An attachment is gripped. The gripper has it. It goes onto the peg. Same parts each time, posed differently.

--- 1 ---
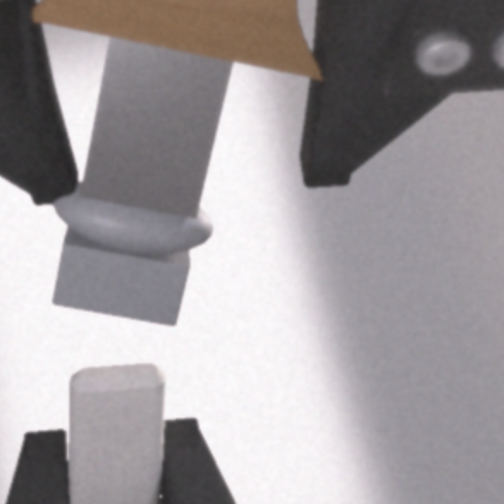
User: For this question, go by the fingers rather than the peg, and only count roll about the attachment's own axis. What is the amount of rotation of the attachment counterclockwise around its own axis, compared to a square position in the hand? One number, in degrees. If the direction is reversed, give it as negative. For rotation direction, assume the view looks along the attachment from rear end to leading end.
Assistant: 1

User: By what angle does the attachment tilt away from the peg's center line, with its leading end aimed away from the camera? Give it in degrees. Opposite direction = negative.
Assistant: -2

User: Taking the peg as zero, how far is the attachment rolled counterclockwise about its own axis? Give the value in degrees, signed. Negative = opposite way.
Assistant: -10

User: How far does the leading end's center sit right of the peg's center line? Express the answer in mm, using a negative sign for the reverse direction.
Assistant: -0.8

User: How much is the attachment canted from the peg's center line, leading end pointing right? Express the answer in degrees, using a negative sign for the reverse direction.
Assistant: -9

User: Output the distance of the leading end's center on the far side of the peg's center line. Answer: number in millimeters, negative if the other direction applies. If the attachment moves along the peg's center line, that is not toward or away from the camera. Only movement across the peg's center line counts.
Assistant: 8.0
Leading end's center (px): (115, 300)
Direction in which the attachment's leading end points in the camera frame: [-0.21, 0.94, 0.28]

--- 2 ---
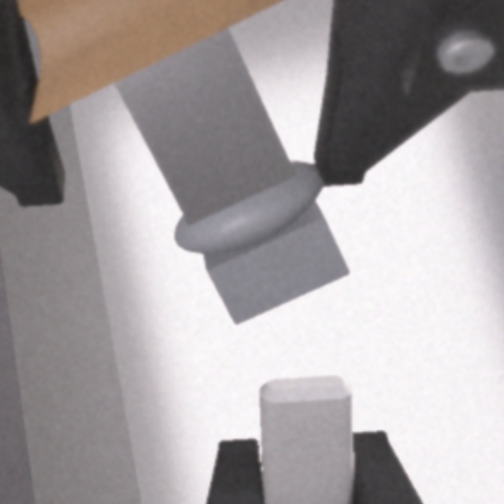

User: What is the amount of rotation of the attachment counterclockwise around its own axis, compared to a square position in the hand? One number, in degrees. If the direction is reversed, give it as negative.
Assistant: 2

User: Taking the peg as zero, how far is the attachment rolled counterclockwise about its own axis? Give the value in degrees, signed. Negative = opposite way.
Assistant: 2

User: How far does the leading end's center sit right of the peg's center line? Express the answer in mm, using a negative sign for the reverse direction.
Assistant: -2.6

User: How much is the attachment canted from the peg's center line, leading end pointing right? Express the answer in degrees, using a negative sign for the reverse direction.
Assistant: 22

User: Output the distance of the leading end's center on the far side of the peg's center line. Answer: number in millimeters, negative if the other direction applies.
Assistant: 3.3
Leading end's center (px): (287, 285)
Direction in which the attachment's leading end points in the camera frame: [0.44, 0.86, 0.27]

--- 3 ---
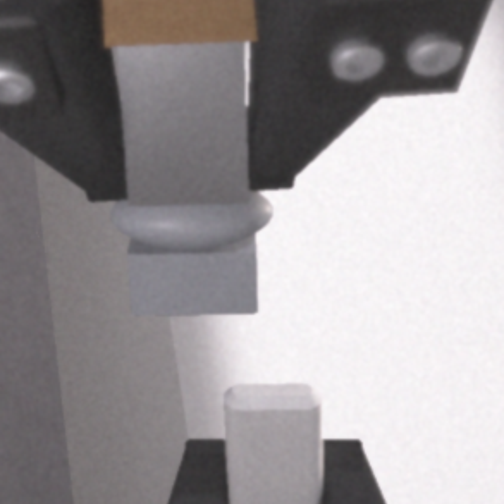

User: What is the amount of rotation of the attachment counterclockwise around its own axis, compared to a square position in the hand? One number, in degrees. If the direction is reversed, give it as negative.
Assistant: -3

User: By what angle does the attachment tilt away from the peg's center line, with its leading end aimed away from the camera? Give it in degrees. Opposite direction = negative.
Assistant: -4

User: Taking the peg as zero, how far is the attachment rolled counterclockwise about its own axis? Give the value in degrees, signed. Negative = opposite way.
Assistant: 1

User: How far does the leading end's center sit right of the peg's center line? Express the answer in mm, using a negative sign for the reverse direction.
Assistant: -12.1

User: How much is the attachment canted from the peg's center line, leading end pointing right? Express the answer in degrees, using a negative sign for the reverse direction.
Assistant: -1

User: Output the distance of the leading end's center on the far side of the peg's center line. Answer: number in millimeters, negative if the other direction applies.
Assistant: 9.7
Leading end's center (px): (195, 299)
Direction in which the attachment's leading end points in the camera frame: [0.05, 0.95, 0.30]

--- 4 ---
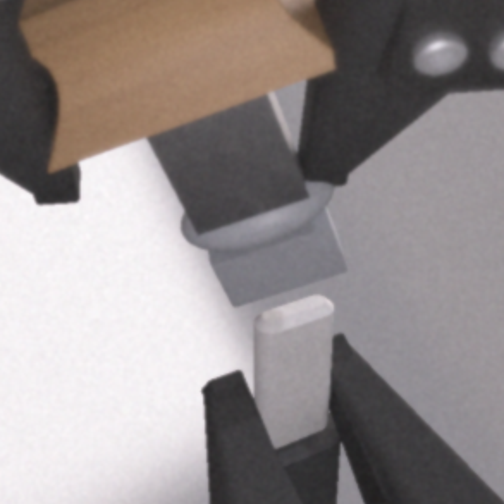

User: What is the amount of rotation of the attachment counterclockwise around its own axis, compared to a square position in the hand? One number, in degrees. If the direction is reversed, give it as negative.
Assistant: 1

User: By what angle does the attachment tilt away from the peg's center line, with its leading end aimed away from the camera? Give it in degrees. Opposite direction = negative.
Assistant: 13

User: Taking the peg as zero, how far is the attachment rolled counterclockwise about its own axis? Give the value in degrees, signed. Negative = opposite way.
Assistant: -24

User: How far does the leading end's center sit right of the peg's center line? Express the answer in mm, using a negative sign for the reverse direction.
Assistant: -1.8

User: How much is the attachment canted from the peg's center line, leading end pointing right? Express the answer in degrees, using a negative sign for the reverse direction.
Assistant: 18

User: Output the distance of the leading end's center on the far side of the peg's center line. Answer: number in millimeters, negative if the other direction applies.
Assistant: -1.2
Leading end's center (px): (285, 268)
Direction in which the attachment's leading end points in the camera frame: [0.38, 0.76, 0.53]

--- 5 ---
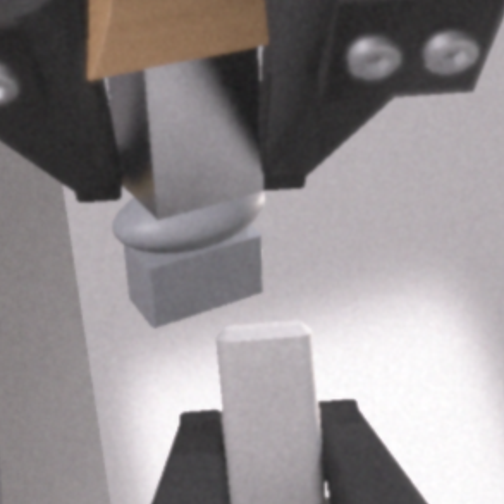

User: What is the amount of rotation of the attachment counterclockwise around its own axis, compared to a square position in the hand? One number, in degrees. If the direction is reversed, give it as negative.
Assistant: 25

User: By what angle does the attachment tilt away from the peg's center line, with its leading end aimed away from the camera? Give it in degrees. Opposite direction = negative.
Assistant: 22

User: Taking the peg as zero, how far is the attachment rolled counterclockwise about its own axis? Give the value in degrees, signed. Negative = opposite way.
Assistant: 25

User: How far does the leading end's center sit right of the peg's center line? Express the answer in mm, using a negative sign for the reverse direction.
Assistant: -10.9

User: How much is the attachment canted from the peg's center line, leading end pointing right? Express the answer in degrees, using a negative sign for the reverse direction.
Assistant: -2

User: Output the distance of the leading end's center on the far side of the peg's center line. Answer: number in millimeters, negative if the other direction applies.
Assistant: 3.0
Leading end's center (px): (195, 295)
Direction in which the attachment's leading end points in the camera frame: [0.07, 0.93, 0.36]

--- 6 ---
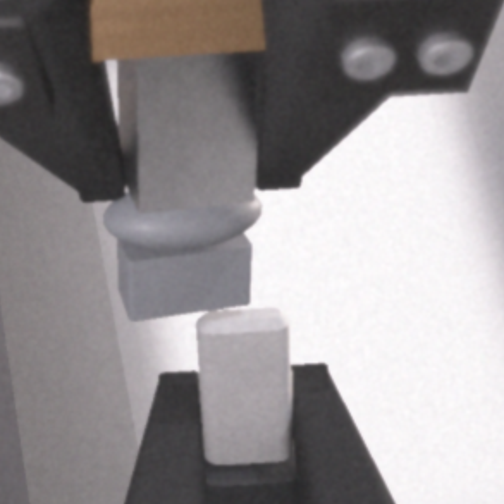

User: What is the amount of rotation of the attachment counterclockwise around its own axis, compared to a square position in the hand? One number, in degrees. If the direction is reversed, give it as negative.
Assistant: 14

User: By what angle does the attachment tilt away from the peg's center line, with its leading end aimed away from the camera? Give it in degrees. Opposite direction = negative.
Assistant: -1

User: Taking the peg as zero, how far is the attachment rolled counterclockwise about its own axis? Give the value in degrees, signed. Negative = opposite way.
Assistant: 14

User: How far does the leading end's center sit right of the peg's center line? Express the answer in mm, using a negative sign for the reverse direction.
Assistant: -9.9

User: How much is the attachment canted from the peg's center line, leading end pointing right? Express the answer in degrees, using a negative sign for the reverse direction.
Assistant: -4

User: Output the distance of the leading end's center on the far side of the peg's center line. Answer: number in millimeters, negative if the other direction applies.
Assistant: 2.5
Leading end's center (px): (183, 297)
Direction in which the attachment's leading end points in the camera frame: [0.00, 0.94, 0.34]

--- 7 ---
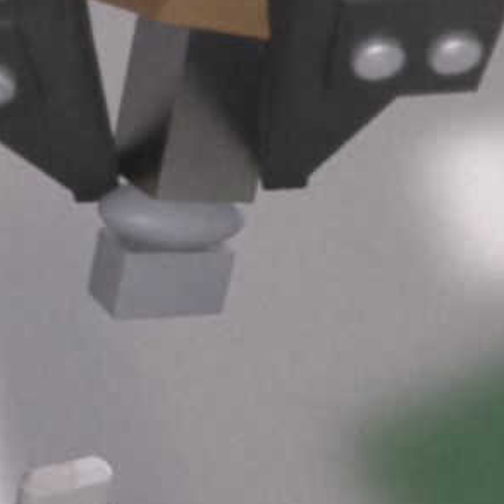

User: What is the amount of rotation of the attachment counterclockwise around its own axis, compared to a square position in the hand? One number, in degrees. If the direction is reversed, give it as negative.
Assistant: 30

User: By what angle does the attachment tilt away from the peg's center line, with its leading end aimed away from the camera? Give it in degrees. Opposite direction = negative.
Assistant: 0

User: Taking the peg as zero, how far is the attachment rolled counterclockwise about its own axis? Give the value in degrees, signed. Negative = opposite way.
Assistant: -3

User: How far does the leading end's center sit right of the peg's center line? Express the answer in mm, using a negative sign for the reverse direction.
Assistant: 9.1

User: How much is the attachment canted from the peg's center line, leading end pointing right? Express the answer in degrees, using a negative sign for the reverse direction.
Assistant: -1

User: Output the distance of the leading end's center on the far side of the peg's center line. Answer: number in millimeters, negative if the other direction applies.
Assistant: 9.3
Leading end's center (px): (155, 302)
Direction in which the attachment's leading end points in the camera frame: [-0.20, 0.96, 0.19]
